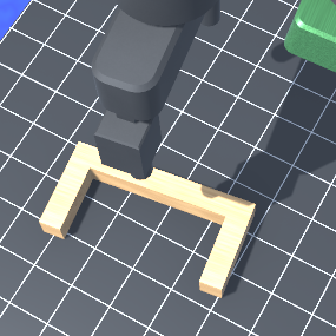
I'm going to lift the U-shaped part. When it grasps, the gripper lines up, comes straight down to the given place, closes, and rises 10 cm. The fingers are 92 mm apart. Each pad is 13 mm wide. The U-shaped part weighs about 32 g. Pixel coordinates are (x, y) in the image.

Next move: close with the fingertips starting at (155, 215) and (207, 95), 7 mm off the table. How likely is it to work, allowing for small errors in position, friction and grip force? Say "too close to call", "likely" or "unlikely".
too close to call
